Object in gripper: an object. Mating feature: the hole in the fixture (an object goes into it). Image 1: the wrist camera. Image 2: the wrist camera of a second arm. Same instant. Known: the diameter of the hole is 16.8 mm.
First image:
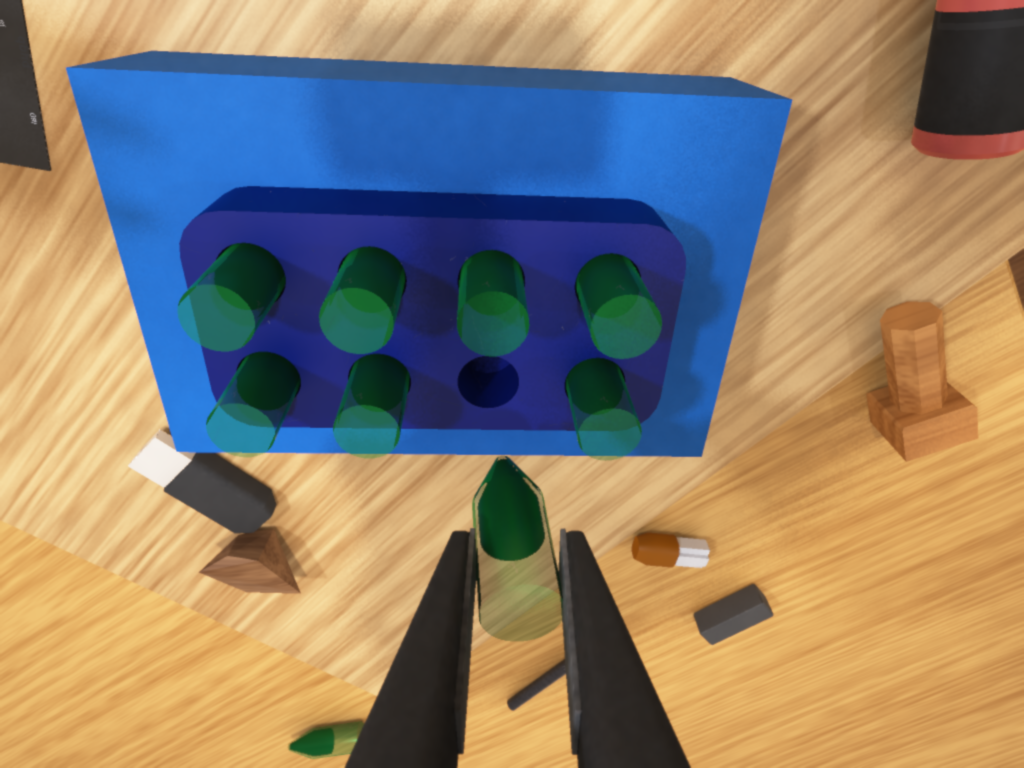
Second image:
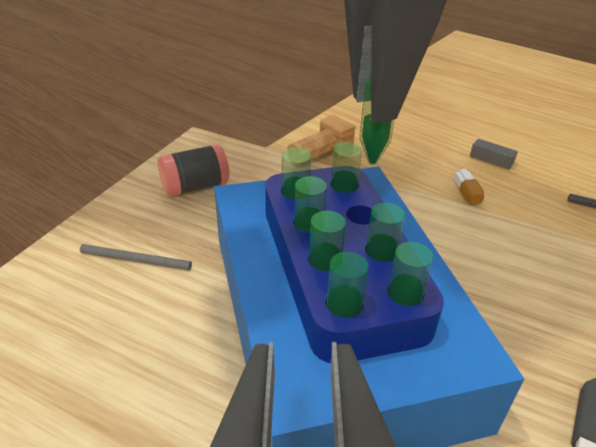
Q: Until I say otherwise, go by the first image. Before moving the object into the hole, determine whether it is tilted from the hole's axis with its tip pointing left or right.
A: left

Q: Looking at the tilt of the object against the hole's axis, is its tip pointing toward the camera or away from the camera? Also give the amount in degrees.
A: 1 degree toward

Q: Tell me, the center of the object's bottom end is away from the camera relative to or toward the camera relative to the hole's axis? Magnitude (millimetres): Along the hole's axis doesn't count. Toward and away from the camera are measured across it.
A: 3.8 mm away
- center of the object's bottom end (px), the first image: (502,462)
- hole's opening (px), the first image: (488,382)
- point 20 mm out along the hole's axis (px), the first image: (489,425)
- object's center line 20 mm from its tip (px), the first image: (510,523)
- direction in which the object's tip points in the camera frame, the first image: [-0.09, -0.54, 0.84]
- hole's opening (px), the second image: (361,214)
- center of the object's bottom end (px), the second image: (372,163)
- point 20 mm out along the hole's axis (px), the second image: (365,184)
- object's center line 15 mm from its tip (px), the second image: (375,136)
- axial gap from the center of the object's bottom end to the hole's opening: 29.8 mm
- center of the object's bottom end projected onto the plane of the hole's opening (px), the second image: (366,210)
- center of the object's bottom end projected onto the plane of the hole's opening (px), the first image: (499,393)

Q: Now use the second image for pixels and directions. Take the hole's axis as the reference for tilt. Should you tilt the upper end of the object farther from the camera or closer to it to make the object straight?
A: closer
